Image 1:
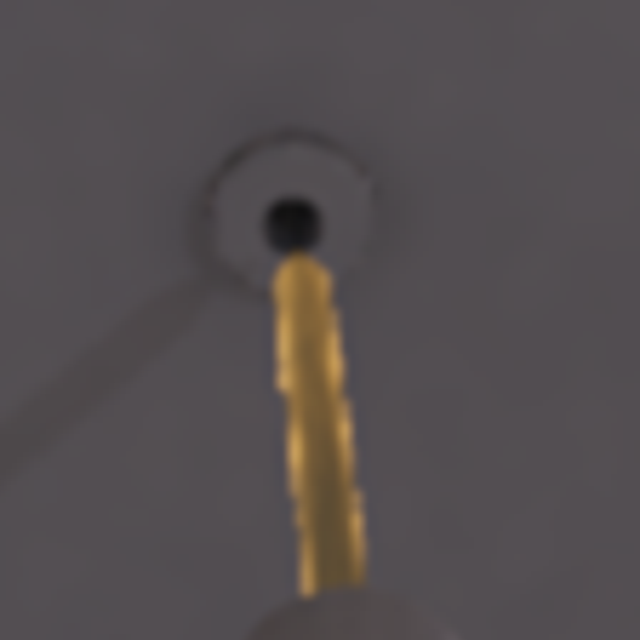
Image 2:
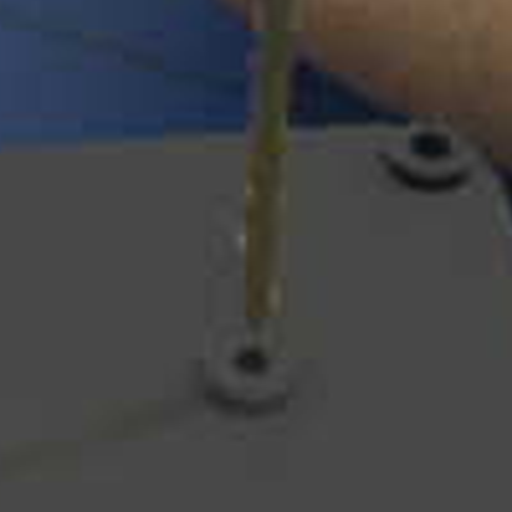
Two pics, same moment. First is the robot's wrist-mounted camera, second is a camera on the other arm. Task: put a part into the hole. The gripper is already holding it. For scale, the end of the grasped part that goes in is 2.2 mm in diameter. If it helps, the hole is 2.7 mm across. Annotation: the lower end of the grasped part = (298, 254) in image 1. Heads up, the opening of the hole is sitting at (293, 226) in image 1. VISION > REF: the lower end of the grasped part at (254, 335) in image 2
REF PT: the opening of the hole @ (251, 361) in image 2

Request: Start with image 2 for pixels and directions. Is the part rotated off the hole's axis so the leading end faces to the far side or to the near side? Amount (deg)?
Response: 0°

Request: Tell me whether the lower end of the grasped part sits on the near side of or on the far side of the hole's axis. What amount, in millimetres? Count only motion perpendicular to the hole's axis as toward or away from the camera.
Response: near side, 0.1 mm

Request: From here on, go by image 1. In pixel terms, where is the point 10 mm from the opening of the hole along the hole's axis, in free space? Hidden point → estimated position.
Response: (304, 324)

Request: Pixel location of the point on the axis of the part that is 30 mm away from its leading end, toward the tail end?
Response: (335, 579)

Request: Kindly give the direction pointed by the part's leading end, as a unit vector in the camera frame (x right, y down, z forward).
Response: [-0.04, -0.47, 0.88]

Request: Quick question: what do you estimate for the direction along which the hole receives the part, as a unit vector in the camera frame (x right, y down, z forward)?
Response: [-0.04, -0.47, 0.88]

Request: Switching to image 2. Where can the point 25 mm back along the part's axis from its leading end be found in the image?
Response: (272, 56)

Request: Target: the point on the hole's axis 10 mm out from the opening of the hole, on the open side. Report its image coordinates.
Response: (258, 259)

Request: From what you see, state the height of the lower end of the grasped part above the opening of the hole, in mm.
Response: 2.7 mm

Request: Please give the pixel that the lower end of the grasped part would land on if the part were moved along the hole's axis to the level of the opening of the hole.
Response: (252, 362)

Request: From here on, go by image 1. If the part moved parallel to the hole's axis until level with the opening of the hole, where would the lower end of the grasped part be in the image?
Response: (295, 228)
